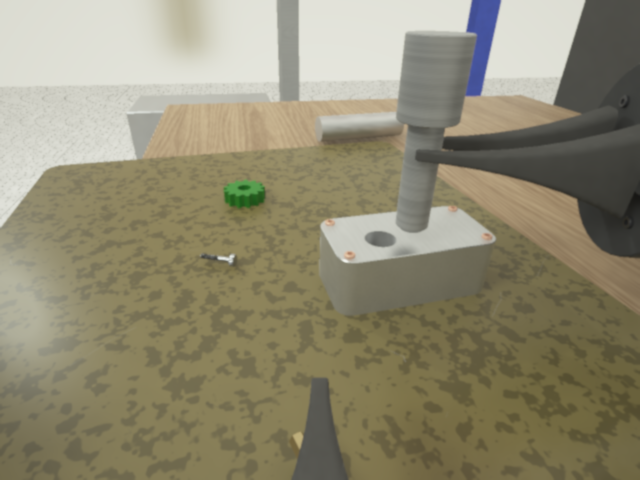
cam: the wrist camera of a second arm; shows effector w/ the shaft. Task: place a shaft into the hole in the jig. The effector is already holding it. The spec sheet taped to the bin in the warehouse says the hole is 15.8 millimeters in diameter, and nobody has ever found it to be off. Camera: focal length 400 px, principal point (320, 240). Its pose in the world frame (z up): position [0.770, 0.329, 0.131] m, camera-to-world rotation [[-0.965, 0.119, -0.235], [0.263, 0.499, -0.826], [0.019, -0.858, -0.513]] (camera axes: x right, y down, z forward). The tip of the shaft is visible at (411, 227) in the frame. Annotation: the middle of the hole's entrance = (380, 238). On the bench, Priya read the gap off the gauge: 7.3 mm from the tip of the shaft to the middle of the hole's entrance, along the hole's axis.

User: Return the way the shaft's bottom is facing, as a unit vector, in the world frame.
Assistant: [0.00, 0.00, -1.00]
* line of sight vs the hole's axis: 60 degrees
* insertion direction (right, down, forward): [-0.02, 0.86, 0.51]
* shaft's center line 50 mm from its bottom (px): (427, 122)

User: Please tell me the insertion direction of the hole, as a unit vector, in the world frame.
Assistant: [0.00, 0.00, -1.00]
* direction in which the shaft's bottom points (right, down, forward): [-0.02, 0.86, 0.51]

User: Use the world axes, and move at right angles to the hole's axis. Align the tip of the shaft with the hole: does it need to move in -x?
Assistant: no
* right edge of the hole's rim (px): (396, 240)
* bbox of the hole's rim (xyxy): [364, 230, 396, 247]
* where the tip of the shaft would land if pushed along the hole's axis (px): (409, 240)

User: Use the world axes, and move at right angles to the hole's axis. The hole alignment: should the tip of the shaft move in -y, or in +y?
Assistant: -y
